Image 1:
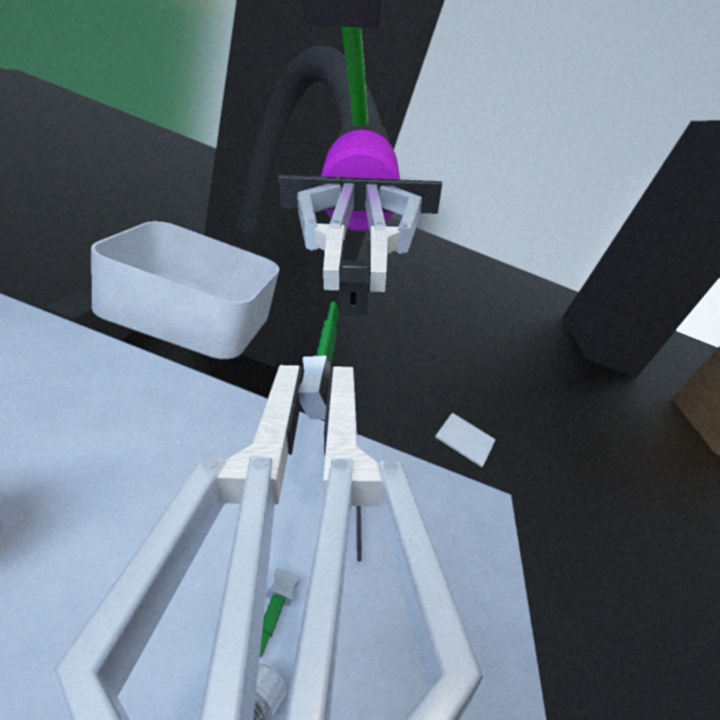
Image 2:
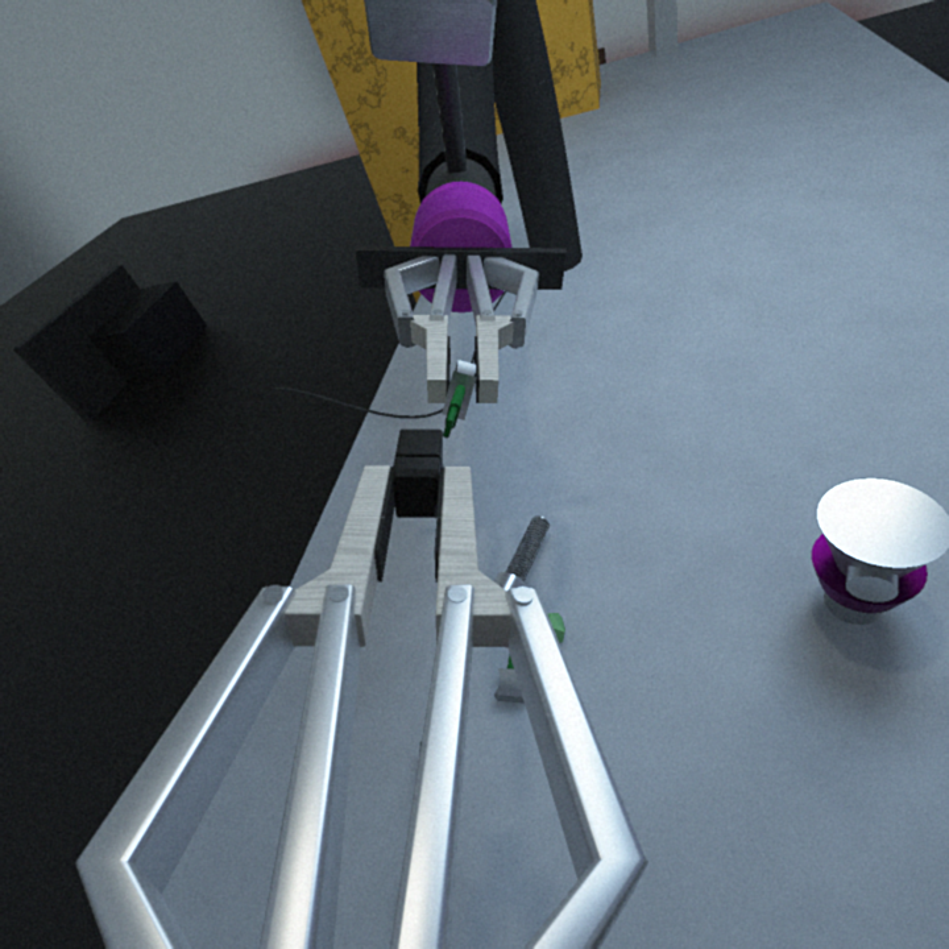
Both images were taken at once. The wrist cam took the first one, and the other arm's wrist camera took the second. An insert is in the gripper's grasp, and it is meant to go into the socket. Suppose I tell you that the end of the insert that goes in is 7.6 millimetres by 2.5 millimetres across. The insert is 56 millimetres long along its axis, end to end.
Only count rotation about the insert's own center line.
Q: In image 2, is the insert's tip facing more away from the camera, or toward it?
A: Toward

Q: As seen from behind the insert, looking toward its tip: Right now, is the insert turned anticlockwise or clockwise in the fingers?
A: Anticlockwise

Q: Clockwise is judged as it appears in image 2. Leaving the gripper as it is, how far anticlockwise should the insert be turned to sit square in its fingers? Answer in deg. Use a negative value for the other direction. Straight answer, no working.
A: +14

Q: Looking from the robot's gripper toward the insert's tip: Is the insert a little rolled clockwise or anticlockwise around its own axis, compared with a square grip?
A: Anticlockwise

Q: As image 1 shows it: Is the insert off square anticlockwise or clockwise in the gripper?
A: Anticlockwise
